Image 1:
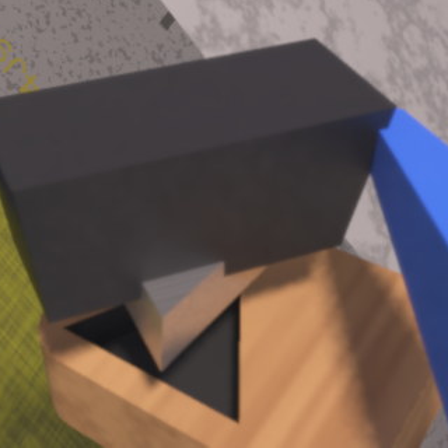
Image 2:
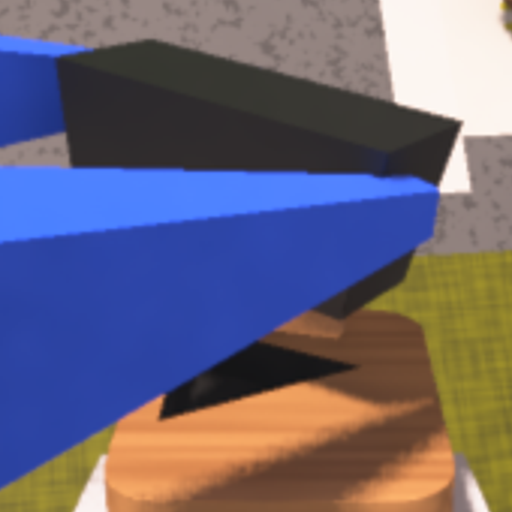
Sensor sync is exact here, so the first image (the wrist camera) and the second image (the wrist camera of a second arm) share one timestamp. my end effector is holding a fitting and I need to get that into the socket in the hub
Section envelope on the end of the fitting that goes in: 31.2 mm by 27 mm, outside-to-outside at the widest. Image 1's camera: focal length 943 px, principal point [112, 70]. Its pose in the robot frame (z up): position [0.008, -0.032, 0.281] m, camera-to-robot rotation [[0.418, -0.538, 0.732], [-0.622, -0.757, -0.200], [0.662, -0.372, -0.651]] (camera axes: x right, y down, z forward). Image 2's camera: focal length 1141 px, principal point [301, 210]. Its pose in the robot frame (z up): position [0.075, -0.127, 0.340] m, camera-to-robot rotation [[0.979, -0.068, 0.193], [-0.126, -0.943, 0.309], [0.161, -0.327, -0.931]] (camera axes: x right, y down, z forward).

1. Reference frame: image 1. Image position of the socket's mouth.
[179, 331]

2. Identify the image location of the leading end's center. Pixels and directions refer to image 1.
[175, 281]

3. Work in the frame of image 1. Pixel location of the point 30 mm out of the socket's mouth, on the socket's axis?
[167, 180]

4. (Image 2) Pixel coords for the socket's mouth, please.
[234, 367]

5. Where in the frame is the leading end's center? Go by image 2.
[233, 298]

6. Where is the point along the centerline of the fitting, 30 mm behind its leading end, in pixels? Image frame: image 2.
[253, 90]

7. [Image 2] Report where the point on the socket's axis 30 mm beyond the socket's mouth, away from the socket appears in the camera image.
[230, 165]

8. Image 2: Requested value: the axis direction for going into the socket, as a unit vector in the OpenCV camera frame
[0.00, 0.95, 0.32]

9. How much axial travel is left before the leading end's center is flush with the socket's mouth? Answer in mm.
10.7 mm

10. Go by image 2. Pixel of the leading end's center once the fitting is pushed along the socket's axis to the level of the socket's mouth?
[234, 367]

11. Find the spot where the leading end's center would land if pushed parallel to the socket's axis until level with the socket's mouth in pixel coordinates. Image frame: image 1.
[179, 331]

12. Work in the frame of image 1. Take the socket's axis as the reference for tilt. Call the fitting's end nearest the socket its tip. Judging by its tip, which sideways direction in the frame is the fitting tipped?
Left

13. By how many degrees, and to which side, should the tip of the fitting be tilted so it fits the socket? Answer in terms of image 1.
5° to the right

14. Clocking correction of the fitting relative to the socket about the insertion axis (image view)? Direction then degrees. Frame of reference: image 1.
CCW 32 deg

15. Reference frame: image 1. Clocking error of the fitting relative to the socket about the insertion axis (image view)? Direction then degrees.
CW 32 deg

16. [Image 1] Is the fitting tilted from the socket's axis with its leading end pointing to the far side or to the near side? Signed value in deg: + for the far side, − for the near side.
-4

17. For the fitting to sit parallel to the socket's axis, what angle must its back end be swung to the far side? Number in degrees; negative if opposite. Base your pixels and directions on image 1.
-4
